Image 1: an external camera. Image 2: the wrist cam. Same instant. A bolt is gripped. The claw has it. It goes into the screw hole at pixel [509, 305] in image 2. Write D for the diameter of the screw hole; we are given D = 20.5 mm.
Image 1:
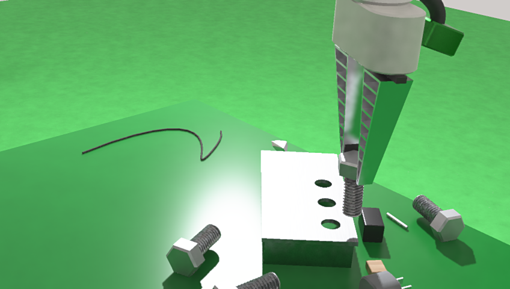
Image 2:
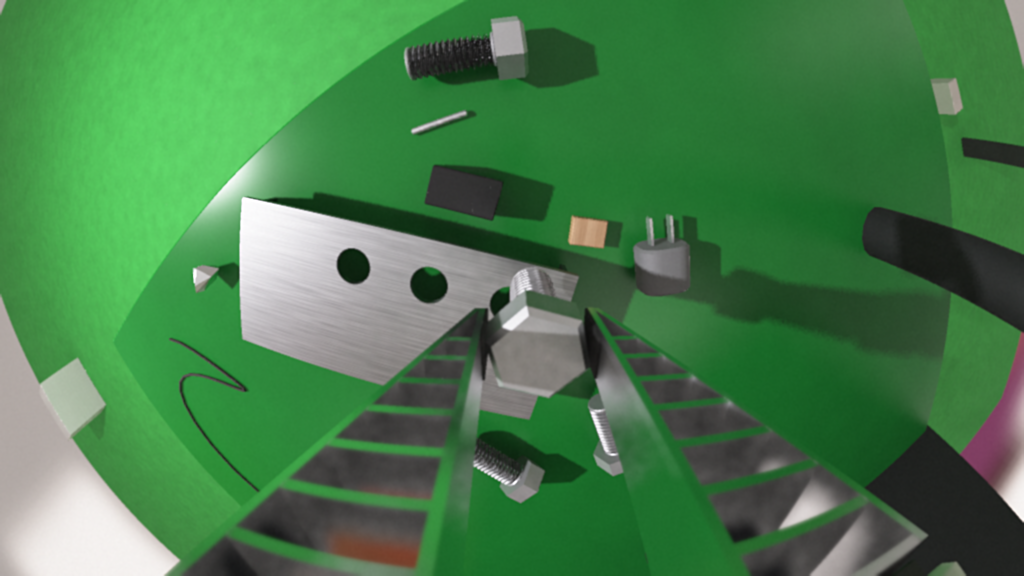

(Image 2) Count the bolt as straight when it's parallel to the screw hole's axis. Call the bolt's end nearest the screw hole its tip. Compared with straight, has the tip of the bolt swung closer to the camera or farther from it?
closer

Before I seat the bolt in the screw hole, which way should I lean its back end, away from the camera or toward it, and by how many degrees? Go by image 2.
Toward the camera, by 3 degrees.

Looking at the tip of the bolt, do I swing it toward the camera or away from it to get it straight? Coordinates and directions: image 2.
Away

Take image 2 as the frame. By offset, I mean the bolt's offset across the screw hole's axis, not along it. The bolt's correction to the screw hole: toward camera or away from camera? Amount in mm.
Away from camera, 15.8 mm.

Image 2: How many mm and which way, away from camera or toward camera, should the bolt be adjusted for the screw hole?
15.8 mm away from the camera.

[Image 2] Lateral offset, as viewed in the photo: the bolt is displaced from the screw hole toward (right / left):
Right

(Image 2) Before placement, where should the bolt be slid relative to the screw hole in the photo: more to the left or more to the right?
It should be slid more to the left.

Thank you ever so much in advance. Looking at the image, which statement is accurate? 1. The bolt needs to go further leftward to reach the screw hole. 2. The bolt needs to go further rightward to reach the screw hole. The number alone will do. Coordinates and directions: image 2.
1
